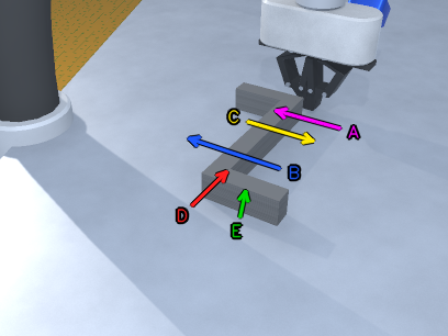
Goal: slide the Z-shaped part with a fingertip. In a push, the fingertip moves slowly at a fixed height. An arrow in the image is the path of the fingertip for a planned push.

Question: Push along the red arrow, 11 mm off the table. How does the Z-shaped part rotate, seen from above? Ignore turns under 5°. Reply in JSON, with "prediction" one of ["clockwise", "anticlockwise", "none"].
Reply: {"prediction": "none"}
